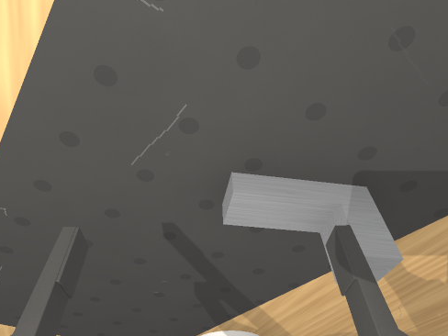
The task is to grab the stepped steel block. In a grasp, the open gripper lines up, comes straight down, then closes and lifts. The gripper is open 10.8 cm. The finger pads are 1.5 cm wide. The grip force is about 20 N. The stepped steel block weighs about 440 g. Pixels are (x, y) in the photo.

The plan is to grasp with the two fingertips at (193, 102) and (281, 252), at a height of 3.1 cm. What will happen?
The fingers miss it, and close on air.
